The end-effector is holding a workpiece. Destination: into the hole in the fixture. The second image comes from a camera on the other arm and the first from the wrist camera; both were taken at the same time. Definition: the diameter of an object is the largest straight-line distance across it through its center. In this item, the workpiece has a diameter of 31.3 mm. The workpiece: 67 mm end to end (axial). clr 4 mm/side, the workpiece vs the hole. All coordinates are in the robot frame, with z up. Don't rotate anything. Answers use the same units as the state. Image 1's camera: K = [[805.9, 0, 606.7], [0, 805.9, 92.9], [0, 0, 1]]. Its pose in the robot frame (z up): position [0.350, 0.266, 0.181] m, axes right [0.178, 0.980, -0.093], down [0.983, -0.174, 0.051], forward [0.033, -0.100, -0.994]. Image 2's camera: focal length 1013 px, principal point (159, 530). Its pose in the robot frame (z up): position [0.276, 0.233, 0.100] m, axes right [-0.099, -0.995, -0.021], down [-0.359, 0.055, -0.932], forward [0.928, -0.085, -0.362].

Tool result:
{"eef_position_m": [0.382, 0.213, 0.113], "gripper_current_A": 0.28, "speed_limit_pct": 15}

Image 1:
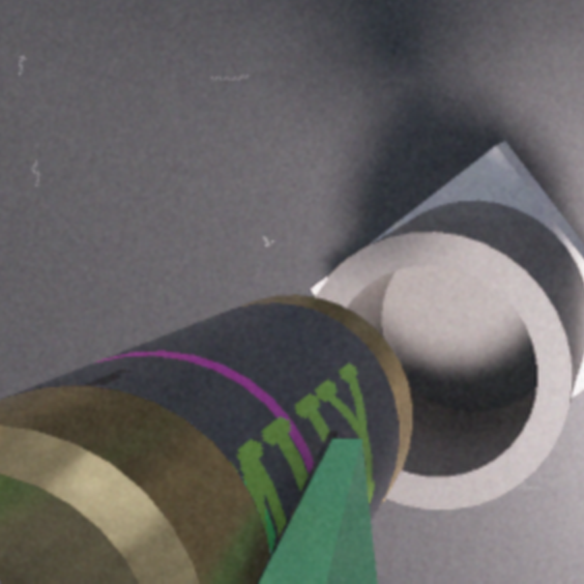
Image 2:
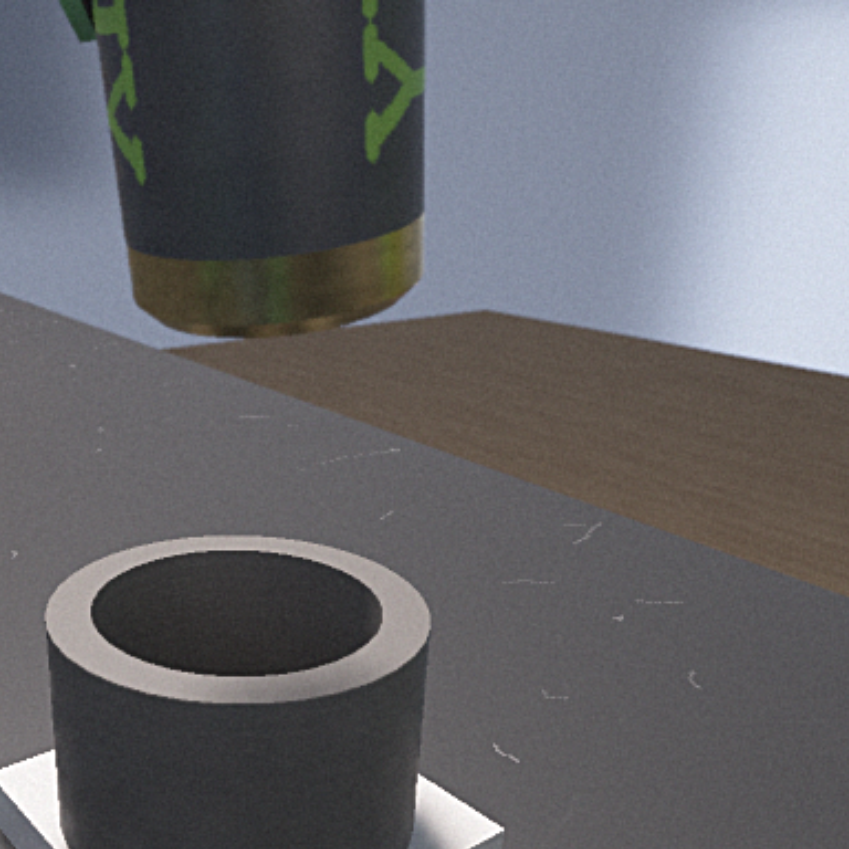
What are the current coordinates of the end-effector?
[0.382, 0.213, 0.113]
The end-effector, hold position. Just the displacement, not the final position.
[0.000, 0.000, 0.000]
